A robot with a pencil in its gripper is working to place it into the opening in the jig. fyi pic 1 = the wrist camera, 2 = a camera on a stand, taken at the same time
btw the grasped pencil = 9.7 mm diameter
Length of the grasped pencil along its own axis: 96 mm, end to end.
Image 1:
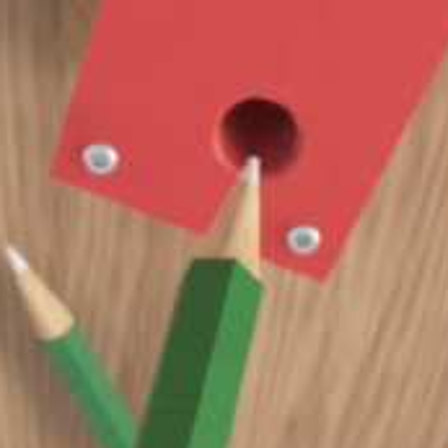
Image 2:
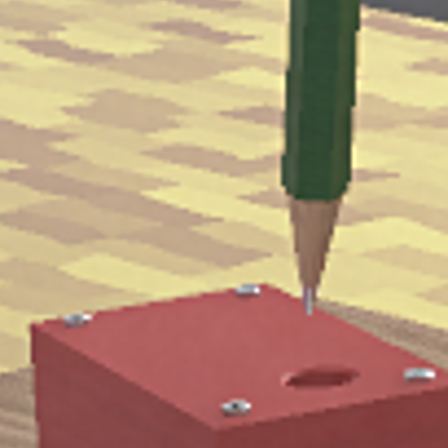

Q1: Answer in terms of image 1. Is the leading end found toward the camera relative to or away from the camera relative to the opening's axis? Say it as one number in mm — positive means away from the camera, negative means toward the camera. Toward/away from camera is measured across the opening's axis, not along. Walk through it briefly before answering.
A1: Image 1: leading end at (253, 160), opening at (257, 139)
Image 2: leading end at (308, 313), opening at (320, 377)
Let g be the gap along the axis, d the offset away from image 1's camera, and s the offset to the right in image 1
s ≈ -0.2 mm
In image 1 it looks 2.4 mm out along the axis: 0.44 g + 0.9 d = 2.4
In image 2 it looks 8.9 mm out along the axis: 0.97 g - 0.21 d + 0.16 s = 8.9
Solving: g = 8.8 mm, d = -1.7 mm
Answer: -1.7
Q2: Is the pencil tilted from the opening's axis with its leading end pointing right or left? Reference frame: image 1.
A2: Right
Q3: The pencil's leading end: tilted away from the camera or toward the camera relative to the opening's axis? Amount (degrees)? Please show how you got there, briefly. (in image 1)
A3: Leading end at (253, 160)
30 mm back along its center line: (203, 357)
If it were straight, that would be at (232, 303)
The difference has a component of 63.7 px away from the camera
At about 8.13 px/mm, that's 63.7 / 8.13 = 7.8 mm
Its tail end leans asin(7.8 / 30) = 15° that way, so its leading end points toward the camera
Answer: 15° toward
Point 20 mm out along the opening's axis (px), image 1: (246, 221)
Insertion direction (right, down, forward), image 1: [0.06, -0.70, 0.72]
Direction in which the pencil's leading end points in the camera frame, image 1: [0.17, -0.84, 0.51]
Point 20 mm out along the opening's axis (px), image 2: (312, 238)
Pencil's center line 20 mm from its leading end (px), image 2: (315, 186)
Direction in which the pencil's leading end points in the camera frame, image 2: [-0.06, 0.89, 0.44]
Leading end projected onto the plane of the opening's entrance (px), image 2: (312, 375)
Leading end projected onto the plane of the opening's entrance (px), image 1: (258, 126)
